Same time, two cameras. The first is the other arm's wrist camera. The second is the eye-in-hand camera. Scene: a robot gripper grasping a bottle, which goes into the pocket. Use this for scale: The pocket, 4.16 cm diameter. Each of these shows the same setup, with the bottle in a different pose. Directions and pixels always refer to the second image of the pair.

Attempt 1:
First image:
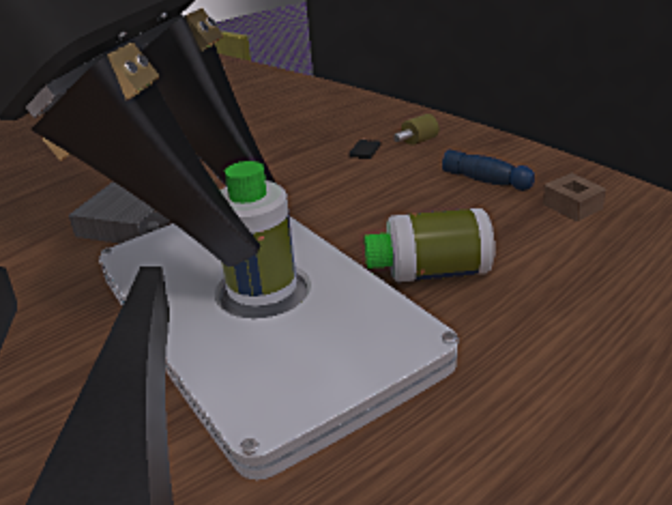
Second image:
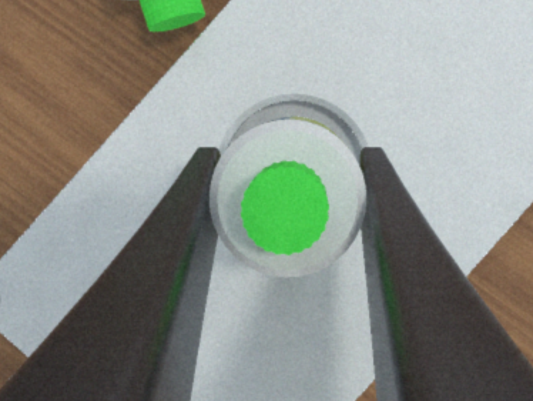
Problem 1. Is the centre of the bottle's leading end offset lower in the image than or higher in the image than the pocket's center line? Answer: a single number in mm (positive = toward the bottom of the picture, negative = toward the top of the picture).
0
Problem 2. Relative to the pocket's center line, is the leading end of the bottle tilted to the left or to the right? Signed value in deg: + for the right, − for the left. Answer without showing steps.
0.0

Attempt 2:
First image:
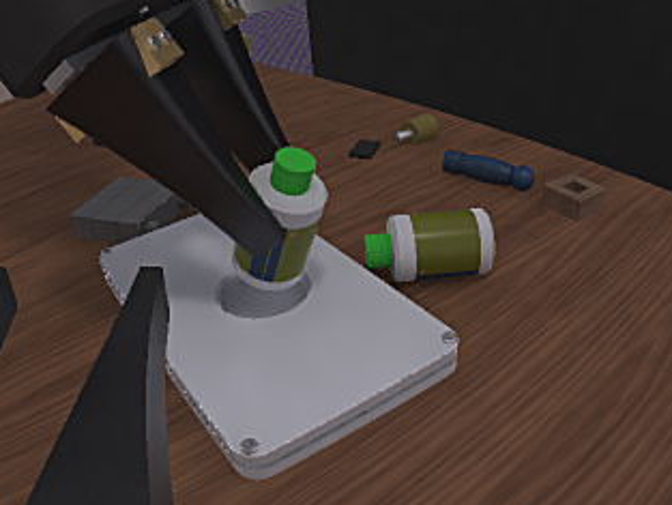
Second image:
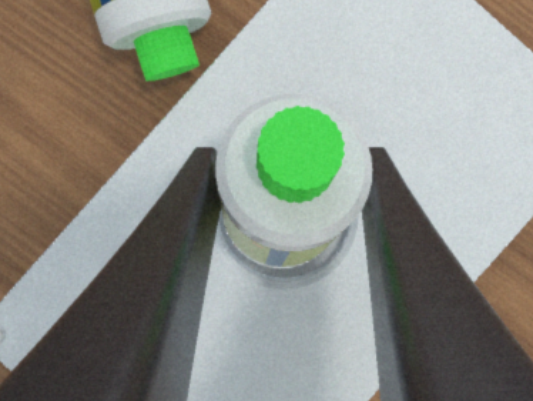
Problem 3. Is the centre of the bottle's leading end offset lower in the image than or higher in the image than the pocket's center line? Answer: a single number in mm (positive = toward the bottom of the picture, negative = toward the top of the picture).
-4
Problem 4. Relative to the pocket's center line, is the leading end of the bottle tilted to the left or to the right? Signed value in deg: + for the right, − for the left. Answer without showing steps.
-6.3

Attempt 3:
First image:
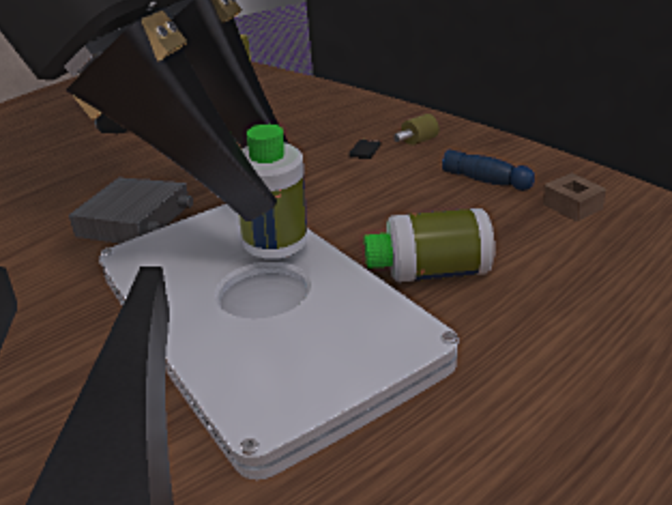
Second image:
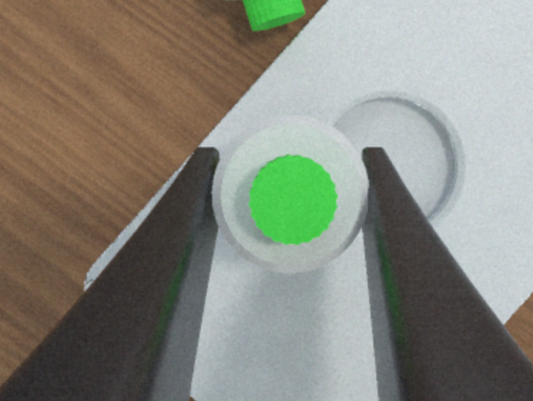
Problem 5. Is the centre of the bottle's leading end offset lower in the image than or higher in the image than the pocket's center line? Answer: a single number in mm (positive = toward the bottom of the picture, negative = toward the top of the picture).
+3
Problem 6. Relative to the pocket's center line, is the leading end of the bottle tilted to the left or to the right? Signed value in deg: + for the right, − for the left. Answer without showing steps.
-3.6

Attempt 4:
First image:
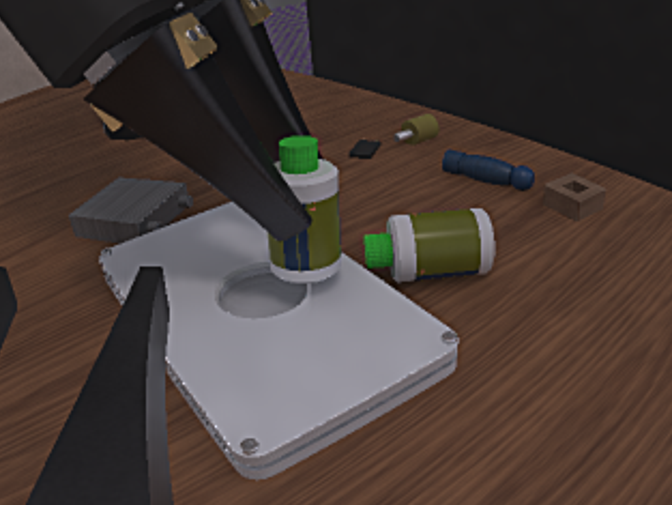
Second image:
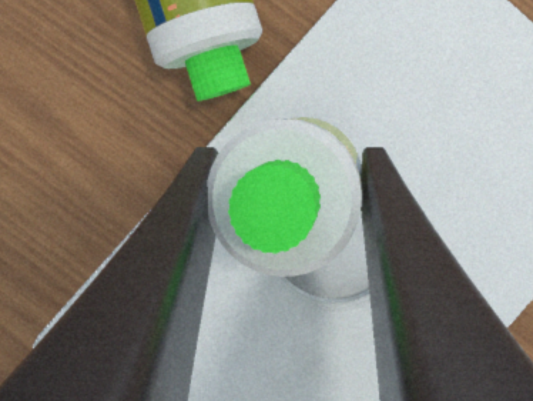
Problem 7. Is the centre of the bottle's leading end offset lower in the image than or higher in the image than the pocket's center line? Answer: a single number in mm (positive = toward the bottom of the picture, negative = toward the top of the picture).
-19
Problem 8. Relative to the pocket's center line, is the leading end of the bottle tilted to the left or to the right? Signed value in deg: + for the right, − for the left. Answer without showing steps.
+5.4

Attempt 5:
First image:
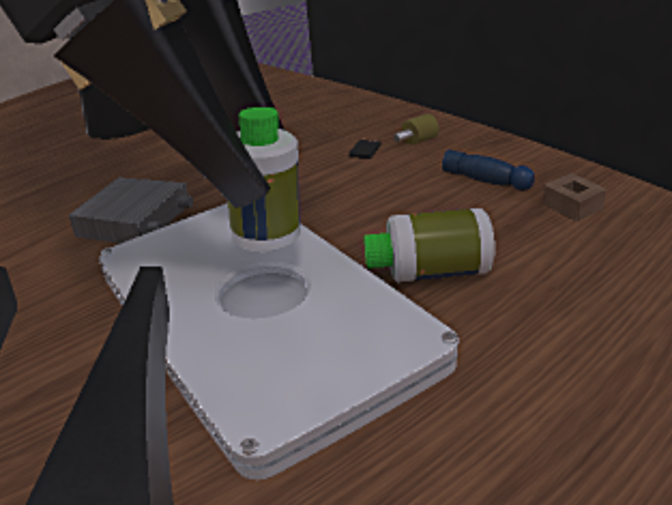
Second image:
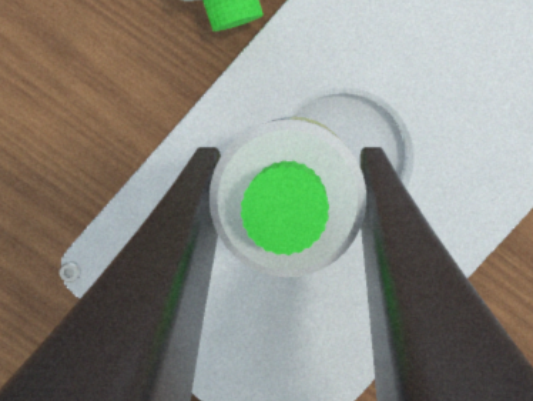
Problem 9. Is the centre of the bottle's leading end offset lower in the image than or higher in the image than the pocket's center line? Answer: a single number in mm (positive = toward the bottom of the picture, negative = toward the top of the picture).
+1
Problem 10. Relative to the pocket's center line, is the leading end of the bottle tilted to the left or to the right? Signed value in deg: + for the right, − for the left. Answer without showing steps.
+1.0
